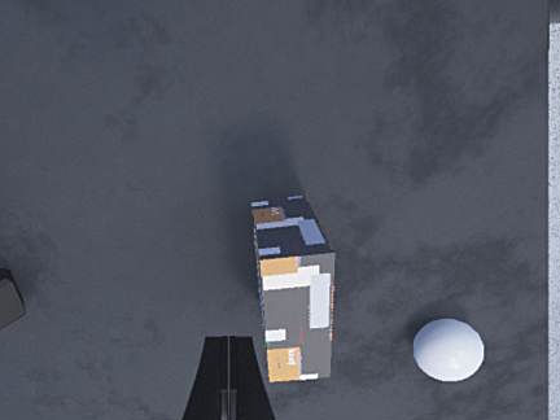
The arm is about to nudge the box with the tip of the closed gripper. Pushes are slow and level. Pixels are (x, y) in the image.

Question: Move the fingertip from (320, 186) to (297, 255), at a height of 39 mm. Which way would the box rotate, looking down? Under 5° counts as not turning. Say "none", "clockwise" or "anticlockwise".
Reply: none
